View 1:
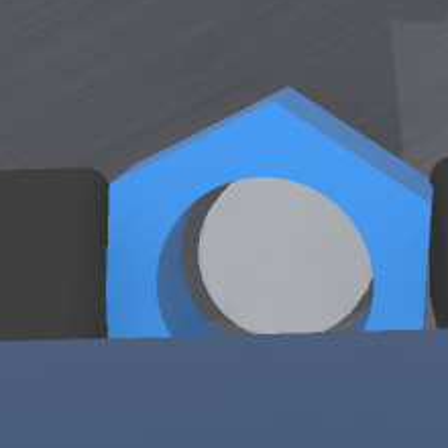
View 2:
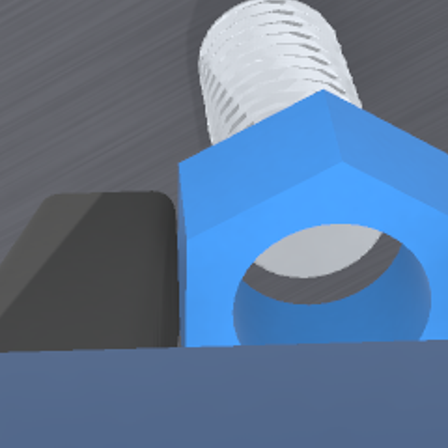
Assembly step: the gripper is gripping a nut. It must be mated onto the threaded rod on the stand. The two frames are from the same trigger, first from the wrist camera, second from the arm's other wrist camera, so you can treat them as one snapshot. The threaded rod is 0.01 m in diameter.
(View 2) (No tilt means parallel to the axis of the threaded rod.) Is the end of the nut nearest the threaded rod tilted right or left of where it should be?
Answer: right
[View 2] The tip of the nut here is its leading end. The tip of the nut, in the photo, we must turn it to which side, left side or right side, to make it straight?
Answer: left
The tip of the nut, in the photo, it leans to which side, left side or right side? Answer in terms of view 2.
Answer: right
